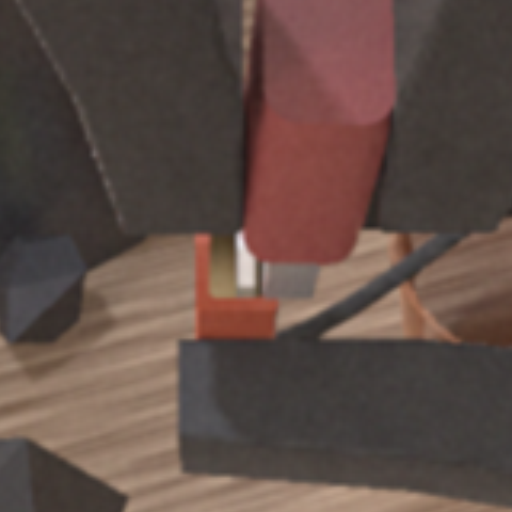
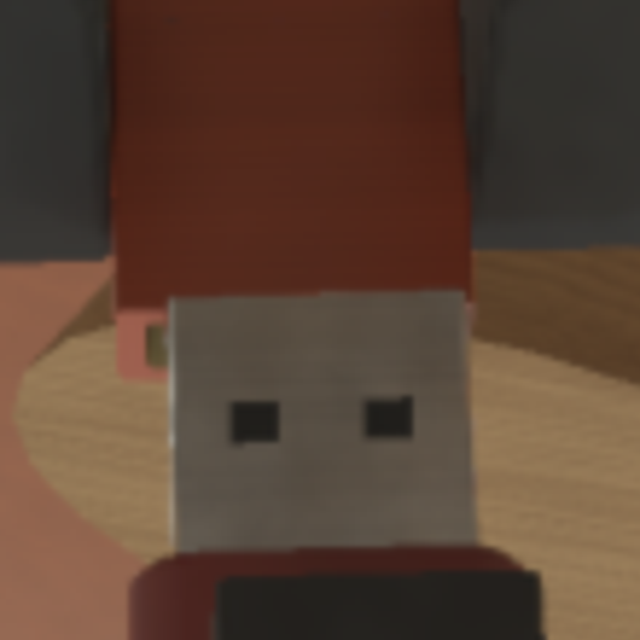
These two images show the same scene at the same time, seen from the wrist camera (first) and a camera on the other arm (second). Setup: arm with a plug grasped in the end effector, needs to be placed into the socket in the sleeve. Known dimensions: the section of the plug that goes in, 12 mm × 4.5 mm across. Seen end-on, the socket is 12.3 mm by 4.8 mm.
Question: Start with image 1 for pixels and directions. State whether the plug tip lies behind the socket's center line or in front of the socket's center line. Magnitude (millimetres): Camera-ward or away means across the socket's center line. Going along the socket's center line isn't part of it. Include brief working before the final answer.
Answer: Image 1: leading end at [286, 236], socket at [236, 231]
Image 2: leading end at [314, 314], socket at [293, 342]
Let g be the gap along the axis, d the offset away from image 1's camera, and s the offset to the right in image 1
s ≈ 4.4 mm
In image 1 it looks -0.2 mm out along the axis: 0.4 g + 0.92 d - 0.03 s = -0.2
In image 2 it looks -1.1 mm out along the axis: 0.92 g - 0.05 d - 0.39 s = -1.1
Solving: g = 0.7 mm, d = -0.4 mm
So: 0.4 mm in front
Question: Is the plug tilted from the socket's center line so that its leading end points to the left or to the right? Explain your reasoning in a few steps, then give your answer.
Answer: Leading end at [286, 236]
30 mm back along its center line: [319, 74]
If it were straight, that would be at [304, 72]
The difference has a component of 15.2 px to the right
At about 13.58 px/mm, that's 15.2 / 13.58 = 1.1 mm
Its tail end leans asin(1.1 / 30) = 2° that way, so its leading end points to the left
So: Left
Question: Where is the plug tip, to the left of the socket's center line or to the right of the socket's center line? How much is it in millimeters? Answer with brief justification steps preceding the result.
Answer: Leading end at [286, 236], socket at [236, 231]
Gap along the axis ≈ 0.7 mm
Pushed straight in, it lands at [286, 239]
Its miss has a component of 50.4 px to the right
Scale that way ≈ 11.33 px/mm
Offset = 50.4 / 11.33 = 4.4 mm
So: 4.4 mm right
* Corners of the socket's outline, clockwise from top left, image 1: [209, 167], [262, 167], [264, 297], [209, 296]
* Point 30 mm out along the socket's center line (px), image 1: [244, 68]
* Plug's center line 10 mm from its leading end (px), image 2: [324, 543]
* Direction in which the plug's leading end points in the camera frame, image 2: [-0.03, -0.95, 0.30]
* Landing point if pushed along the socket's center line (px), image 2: [313, 298]
